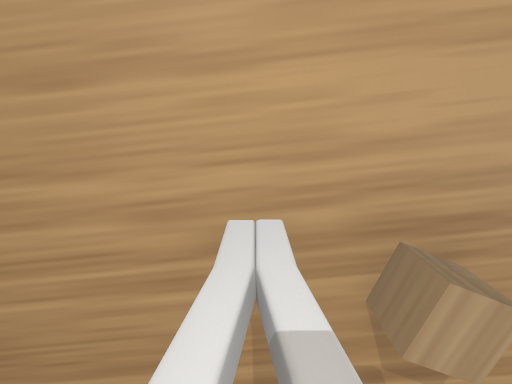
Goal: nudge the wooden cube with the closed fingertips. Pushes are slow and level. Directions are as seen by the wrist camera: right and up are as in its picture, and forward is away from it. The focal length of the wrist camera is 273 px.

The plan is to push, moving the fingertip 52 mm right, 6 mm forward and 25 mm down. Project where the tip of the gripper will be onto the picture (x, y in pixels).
(405, 306)

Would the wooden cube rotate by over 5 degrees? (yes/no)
yes
